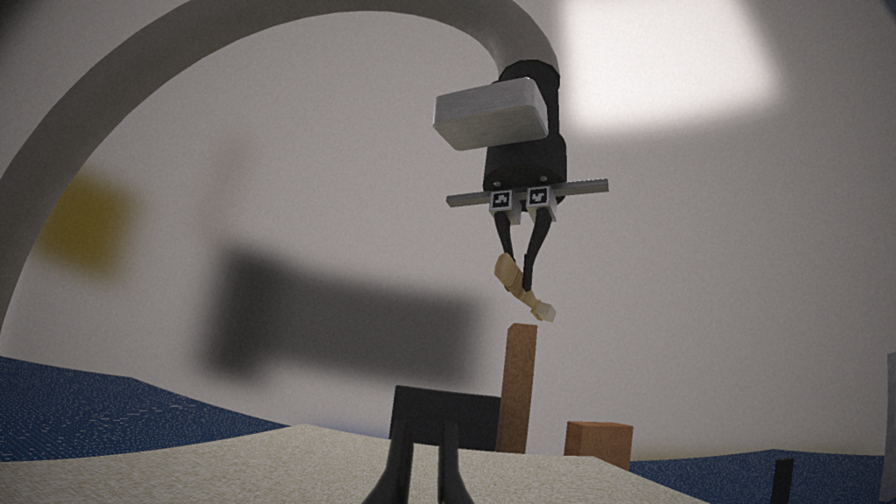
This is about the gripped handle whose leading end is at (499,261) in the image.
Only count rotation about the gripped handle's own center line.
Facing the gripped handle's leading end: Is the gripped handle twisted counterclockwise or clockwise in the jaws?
clockwise

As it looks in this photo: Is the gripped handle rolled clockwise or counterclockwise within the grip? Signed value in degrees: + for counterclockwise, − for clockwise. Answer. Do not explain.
-17

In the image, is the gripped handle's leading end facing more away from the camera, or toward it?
toward

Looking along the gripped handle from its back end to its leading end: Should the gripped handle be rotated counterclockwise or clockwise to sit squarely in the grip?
clockwise

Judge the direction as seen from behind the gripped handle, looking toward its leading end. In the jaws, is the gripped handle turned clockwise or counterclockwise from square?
counterclockwise
